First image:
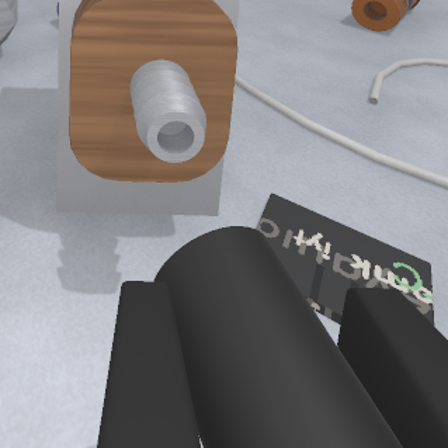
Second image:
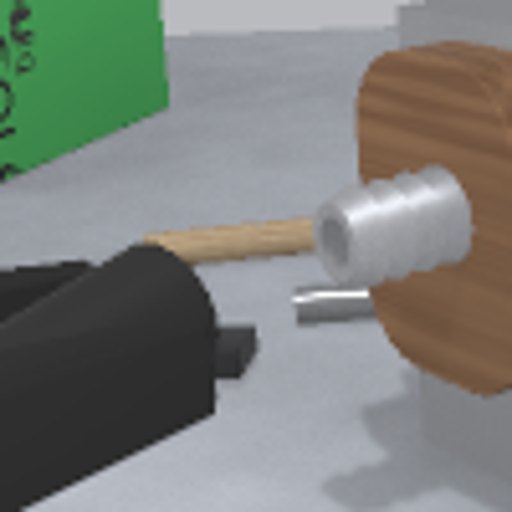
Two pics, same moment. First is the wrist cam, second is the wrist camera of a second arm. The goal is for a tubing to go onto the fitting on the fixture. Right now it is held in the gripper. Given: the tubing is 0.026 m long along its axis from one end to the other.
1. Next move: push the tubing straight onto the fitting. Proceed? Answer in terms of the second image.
Not yet. Swing the tubing's back end 15° toward the top of the picture and 11° further from the camera, pivoting on its leading end. Move the tubing 2 mm toward the top of the picture and 1 mm nearer to the camera. Then push it straight on.
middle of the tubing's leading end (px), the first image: [210, 271]
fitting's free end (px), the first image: [175, 137]
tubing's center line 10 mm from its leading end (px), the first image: [263, 377]
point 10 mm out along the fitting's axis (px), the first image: [189, 181]
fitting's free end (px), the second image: [334, 243]
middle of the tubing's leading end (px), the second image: [169, 304]
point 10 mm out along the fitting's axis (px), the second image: [261, 262]
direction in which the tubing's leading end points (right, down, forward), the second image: [0.60, -0.35, 0.72]
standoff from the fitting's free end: 22 mm
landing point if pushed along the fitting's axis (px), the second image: [334, 260]
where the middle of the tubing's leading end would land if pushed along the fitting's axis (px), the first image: [173, 148]
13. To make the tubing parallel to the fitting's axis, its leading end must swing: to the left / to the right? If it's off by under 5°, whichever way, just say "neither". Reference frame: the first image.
right
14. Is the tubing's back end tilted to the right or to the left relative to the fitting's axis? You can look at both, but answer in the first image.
right
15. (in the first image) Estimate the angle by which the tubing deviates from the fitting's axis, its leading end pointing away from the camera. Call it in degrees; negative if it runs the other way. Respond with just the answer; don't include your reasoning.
-15
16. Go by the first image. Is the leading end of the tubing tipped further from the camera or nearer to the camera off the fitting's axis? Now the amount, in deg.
15° nearer
